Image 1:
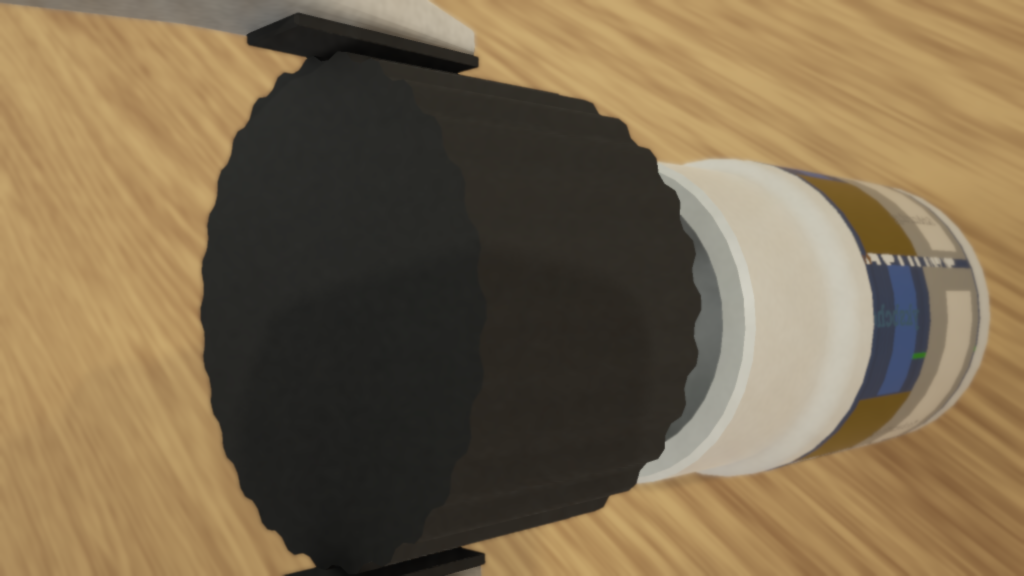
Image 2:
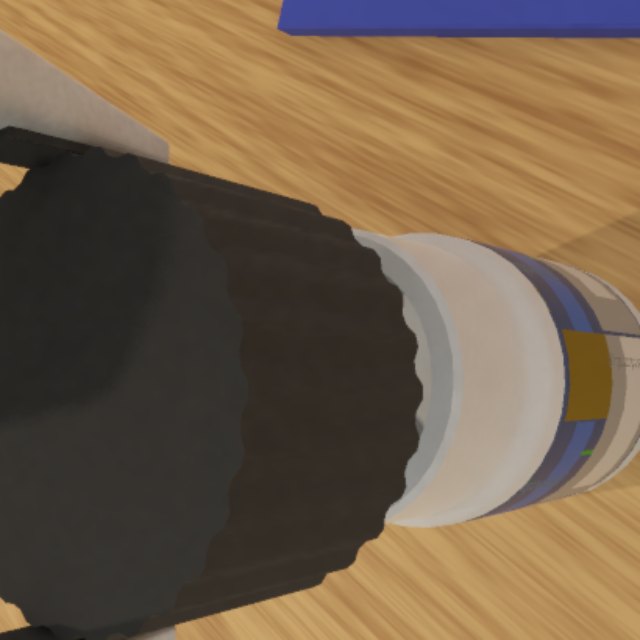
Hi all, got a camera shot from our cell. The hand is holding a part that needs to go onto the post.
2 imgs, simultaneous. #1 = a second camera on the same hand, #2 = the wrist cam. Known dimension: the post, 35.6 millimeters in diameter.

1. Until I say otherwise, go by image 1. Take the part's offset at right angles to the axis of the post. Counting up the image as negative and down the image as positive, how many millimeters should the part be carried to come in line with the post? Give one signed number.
+1.7 mm

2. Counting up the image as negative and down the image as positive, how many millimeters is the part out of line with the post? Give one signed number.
-1.7 mm

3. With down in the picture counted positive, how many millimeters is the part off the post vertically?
-1.7 mm
